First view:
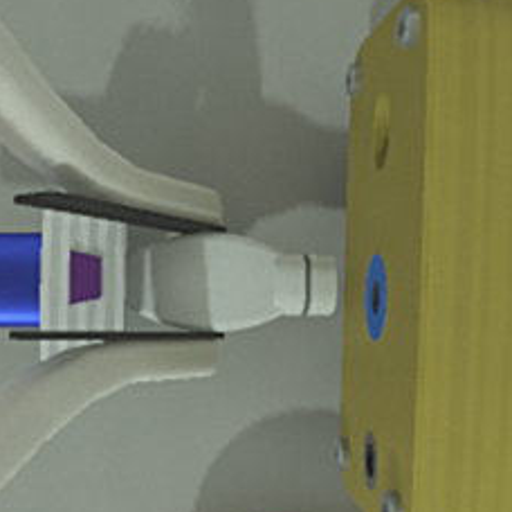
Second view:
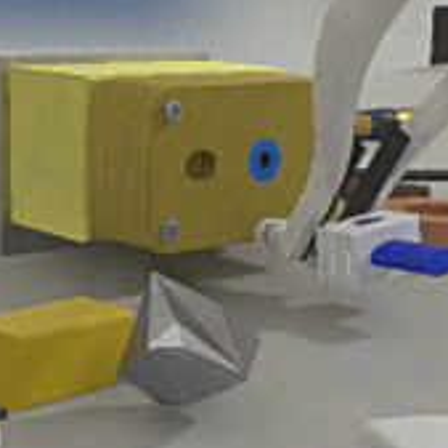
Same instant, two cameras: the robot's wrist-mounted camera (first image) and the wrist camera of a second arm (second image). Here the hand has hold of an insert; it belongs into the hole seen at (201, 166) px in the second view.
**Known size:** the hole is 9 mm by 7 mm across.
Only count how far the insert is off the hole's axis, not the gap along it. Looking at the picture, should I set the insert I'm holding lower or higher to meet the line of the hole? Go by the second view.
higher
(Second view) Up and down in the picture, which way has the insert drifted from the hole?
Down
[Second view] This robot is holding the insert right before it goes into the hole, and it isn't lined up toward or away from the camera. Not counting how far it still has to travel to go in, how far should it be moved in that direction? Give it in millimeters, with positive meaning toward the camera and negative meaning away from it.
+21.9 mm
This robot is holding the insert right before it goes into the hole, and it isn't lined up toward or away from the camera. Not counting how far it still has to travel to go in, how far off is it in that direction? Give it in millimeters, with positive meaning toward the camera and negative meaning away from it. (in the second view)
-21.9 mm
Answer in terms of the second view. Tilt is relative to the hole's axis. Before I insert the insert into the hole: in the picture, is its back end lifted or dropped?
Lifted
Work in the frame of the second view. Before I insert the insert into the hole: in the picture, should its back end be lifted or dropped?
Dropped
